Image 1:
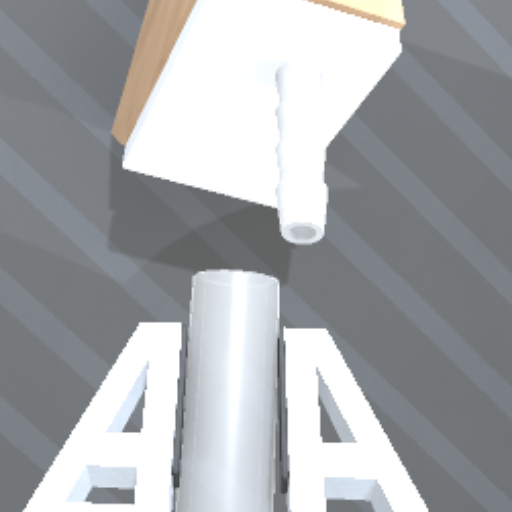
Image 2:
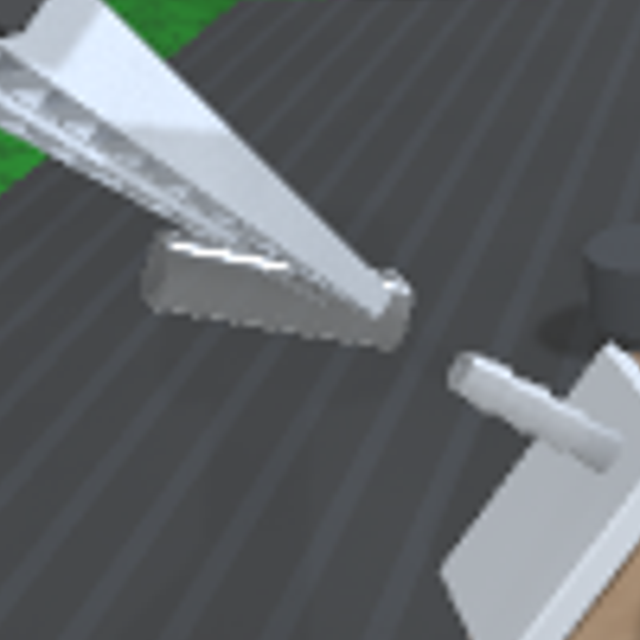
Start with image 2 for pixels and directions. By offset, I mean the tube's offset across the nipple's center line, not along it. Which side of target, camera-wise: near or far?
Far.
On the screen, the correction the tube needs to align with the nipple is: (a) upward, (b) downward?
(b) downward
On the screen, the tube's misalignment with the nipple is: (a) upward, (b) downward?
(a) upward
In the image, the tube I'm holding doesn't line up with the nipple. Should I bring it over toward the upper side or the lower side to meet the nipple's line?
lower
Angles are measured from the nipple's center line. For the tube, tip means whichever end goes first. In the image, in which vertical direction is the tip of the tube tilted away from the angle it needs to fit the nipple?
Up
